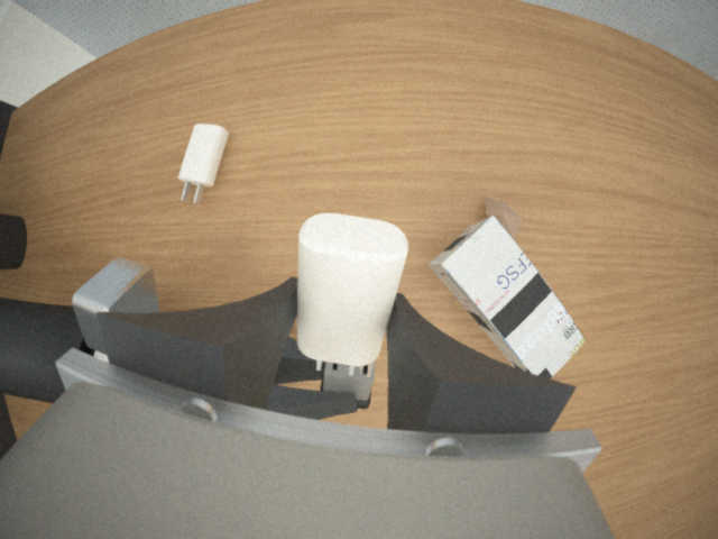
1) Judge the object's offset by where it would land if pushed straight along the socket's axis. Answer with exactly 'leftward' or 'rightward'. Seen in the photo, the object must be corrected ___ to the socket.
rightward

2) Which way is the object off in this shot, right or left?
It's off to the left.

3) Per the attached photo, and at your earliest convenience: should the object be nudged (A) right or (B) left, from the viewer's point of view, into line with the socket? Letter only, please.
A

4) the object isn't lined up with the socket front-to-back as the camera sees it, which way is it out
forward, toward the camera
